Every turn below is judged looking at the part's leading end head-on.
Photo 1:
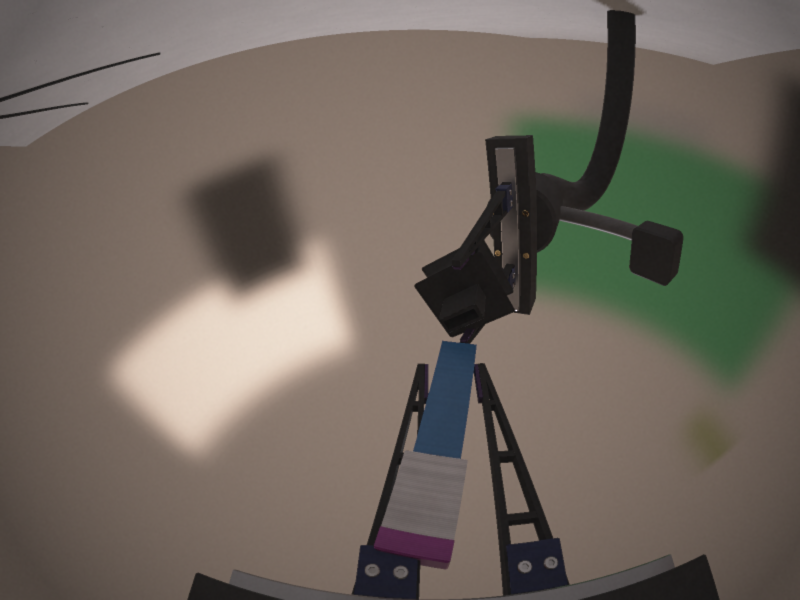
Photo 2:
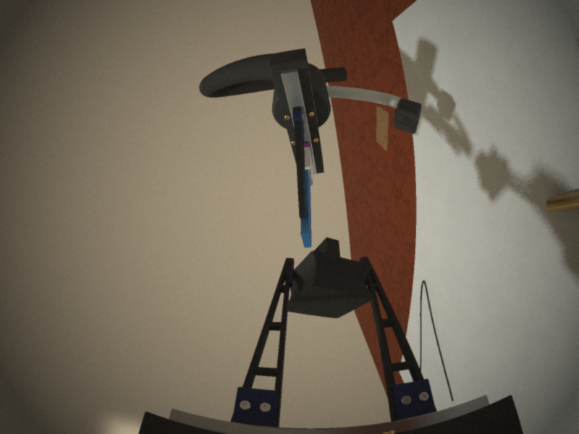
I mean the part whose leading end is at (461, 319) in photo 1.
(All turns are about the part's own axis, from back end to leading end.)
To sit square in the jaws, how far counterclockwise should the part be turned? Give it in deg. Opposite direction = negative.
-26

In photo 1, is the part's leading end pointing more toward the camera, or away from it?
Toward
